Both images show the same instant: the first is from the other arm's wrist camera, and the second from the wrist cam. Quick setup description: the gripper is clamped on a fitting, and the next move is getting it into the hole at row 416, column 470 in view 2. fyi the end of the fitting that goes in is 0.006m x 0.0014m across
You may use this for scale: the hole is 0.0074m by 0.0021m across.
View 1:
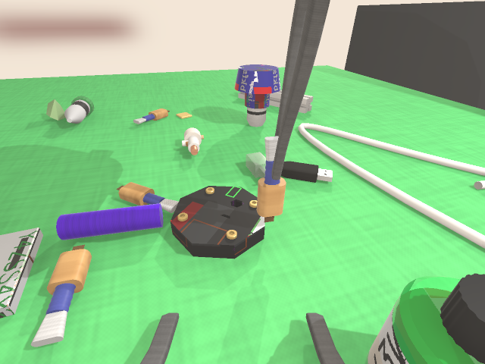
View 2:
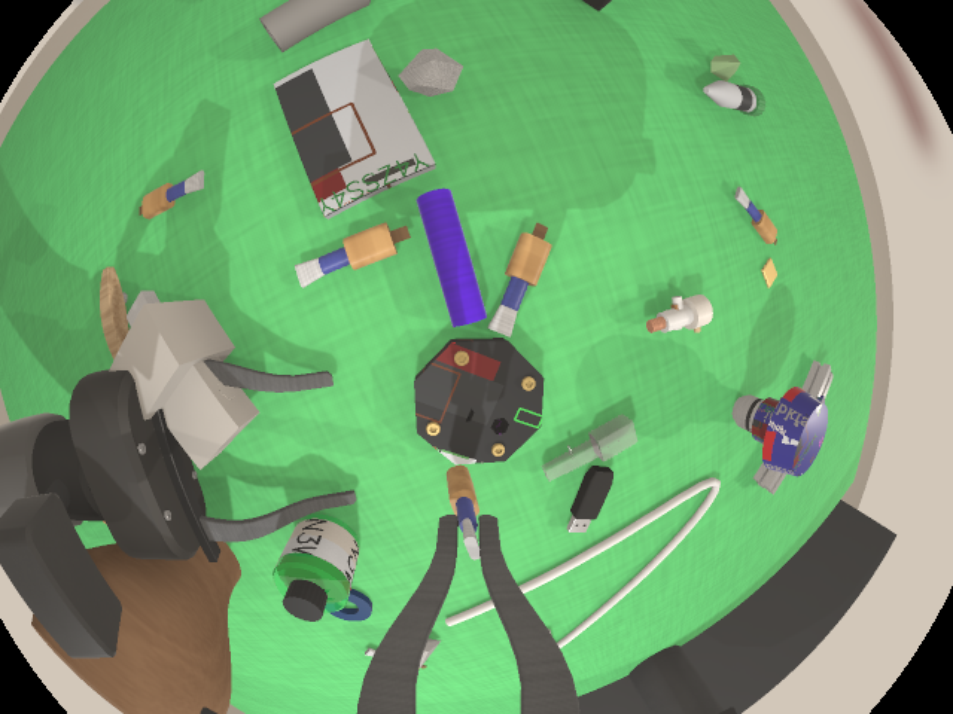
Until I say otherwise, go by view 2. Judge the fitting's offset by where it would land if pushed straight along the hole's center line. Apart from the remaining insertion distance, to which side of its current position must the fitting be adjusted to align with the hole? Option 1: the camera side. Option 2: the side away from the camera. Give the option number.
1

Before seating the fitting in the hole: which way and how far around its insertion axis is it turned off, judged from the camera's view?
counterclockwise 38°

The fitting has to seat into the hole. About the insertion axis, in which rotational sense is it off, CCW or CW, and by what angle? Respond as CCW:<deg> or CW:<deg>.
CCW:38

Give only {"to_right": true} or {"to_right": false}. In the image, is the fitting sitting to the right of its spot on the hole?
{"to_right": false}

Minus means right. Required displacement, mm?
-10.7 mm
